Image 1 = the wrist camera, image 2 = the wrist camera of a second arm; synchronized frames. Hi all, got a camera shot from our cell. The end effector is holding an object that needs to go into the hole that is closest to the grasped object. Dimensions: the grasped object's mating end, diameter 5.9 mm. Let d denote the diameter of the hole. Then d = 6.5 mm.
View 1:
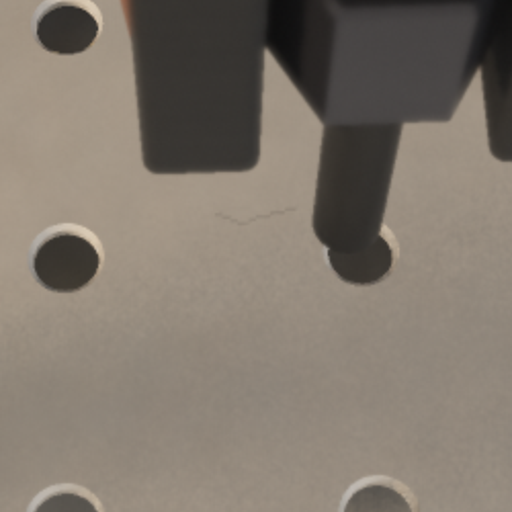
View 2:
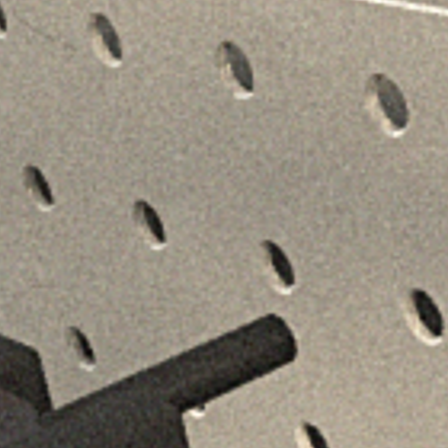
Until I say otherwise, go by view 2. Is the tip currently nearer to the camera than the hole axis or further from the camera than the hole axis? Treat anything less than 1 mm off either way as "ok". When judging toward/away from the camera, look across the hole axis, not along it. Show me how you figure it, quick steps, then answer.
View 2: tip at (279, 338), hole at (422, 316)
View 1: tip at (346, 221), hole at (361, 251)
Let g be the gap along the axis, d the offset away from view 2's camera, and s the offset downward in view 2
s ≈ -4.8 mm
In view 2 it looks 14.8 mm out along the axis: 0.84 g + 0.55 d + 0.01 s = 14.8
In view 1 it looks -1.7 mm across the axis (right is positive): 0.73 d - 0.68 s = -1.7
Solving: g = 22.1 mm, d = -6.8 mm
Answer: nearer

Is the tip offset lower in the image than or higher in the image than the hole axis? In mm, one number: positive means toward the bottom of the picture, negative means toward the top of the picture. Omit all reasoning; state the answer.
-4.8
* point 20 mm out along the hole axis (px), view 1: (381, 154)
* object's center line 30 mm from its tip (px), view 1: (377, 35)
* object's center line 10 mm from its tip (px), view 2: (202, 373)
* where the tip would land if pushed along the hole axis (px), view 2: (433, 265)
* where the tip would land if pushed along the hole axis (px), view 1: (328, 322)
